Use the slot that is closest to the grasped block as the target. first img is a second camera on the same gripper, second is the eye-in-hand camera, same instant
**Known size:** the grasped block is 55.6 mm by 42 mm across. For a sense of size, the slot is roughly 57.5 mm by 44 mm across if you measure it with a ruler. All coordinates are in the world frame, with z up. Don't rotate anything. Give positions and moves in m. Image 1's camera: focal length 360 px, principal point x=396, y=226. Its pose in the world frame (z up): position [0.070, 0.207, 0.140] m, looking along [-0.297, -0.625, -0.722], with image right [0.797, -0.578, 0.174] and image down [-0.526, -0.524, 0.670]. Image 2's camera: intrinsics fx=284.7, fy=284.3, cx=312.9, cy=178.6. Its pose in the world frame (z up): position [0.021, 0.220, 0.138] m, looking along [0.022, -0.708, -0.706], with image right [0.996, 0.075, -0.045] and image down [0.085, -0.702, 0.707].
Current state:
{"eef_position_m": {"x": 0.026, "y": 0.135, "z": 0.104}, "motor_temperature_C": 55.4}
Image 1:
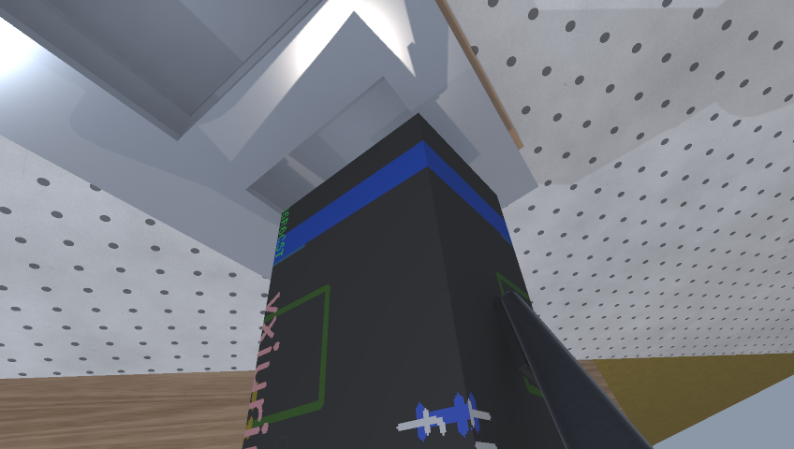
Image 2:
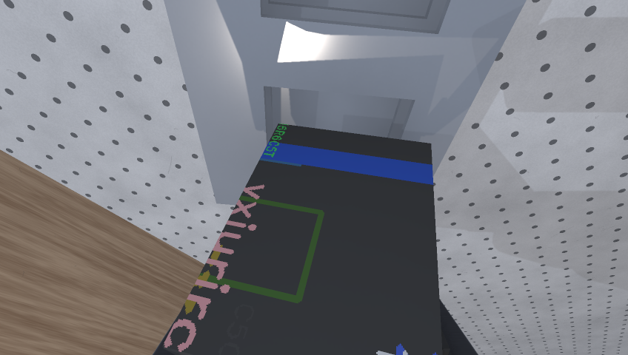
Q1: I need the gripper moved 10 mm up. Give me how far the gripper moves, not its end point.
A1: {"x": 0.000, "y": 0.000, "z": 0.010}

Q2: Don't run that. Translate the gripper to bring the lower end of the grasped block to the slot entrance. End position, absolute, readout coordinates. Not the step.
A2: {"x": 0.019, "y": 0.142, "z": 0.092}
